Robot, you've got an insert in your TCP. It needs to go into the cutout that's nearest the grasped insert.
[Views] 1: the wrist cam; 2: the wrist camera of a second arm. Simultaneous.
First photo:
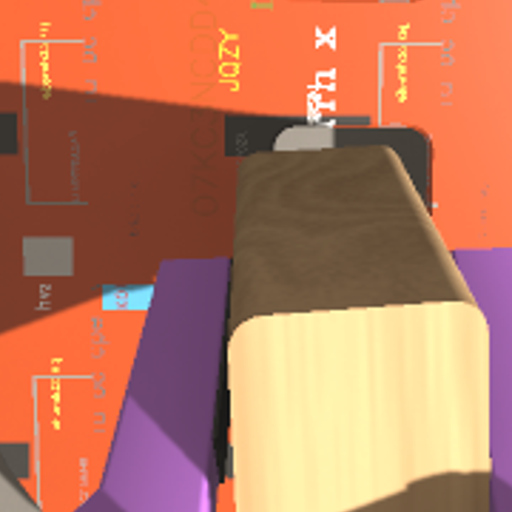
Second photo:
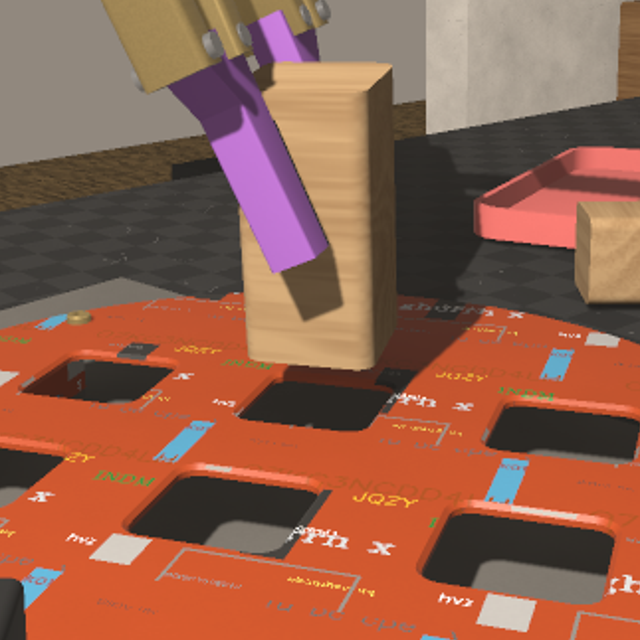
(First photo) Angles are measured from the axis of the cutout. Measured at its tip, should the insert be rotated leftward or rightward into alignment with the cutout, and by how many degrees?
Rightward, 4.8°
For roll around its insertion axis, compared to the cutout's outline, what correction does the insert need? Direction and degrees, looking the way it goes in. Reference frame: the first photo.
Clockwise 2.4°
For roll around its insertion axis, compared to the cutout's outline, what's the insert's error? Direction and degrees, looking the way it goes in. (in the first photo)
Counterclockwise 2.4°
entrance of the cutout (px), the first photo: (350, 202)
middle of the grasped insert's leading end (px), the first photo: (321, 227)
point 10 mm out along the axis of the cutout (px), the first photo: (352, 224)
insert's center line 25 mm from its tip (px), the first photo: (335, 296)
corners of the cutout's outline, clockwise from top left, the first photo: (274, 128), (428, 129), (425, 275), (273, 275)
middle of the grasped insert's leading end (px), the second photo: (324, 339)
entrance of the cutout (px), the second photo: (317, 399)
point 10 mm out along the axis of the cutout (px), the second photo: (316, 353)
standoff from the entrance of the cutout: 12 mm
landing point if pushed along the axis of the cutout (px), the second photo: (325, 390)
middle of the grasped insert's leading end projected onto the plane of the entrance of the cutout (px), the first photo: (322, 202)
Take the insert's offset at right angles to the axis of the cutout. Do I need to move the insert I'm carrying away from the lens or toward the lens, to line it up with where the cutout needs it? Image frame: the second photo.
I need to move it toward the lens.
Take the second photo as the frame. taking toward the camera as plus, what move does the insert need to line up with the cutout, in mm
+5 mm
